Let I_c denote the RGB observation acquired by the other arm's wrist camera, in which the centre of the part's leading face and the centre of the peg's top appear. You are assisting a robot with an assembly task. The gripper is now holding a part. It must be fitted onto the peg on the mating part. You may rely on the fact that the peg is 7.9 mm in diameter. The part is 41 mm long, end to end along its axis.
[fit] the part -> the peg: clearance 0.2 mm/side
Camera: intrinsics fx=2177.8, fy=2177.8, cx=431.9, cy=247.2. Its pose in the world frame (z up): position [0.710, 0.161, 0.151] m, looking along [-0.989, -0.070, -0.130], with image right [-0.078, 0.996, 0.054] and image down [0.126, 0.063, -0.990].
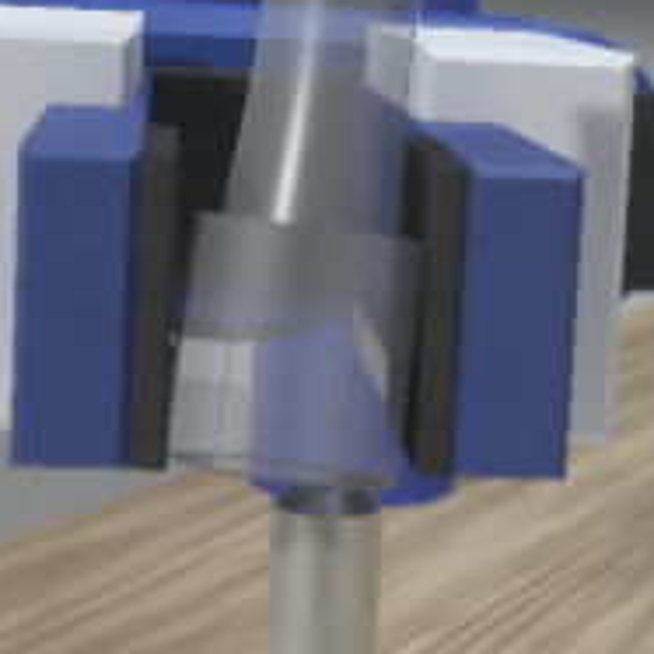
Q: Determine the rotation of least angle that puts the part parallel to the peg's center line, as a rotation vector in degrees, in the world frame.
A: [4, 8, 0]
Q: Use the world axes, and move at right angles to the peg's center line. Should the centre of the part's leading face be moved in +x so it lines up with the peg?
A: no
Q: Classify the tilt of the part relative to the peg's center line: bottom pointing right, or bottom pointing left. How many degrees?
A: left, 5 degrees
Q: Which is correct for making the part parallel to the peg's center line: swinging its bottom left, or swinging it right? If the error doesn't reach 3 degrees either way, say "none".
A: right
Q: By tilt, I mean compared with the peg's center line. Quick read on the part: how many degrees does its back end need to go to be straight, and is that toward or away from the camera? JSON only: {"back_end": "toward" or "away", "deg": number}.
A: {"back_end": "toward", "deg": 7}
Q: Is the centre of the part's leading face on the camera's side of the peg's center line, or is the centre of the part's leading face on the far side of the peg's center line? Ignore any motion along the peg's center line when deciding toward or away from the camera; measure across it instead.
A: camera's side
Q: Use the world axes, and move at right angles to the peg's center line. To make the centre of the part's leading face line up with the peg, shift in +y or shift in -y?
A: +y
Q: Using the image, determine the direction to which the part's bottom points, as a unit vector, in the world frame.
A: [0.14, -0.07, -0.99]
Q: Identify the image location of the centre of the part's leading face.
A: [277, 469]
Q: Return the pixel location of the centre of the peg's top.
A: [328, 482]
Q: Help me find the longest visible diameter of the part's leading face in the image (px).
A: 237 px
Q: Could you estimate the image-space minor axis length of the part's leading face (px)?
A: 25 px
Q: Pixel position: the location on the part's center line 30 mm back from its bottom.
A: [340, 15]
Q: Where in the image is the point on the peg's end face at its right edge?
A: [363, 484]
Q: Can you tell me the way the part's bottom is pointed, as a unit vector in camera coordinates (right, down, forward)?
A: [-0.14, 0.99, 0.00]
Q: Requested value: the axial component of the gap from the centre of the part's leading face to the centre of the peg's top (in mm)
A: 3.2 mm
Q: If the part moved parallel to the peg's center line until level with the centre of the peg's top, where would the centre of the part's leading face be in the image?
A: [274, 518]
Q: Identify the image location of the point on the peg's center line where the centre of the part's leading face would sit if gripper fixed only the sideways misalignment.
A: [330, 437]
